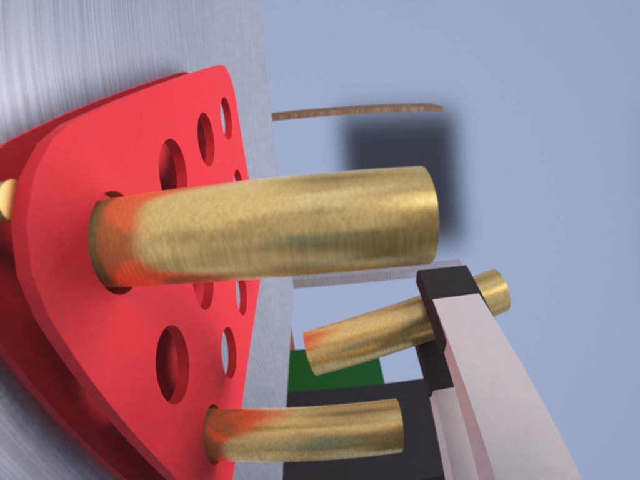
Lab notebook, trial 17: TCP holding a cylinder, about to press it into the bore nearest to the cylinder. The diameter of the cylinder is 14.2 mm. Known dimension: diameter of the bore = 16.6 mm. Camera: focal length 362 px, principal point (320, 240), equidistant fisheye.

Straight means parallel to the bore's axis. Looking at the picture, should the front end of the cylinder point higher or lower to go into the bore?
higher
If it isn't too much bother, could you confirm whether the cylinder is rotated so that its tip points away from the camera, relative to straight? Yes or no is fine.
Yes
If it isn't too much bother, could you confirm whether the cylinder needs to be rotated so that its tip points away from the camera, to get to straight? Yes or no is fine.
No
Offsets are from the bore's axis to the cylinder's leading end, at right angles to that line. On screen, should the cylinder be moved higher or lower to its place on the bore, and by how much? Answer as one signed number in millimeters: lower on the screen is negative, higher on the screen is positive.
+1.4 mm
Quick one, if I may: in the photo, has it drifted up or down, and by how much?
Down, 1.4 mm
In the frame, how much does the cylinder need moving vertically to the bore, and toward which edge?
1.4 mm, toward the top edge
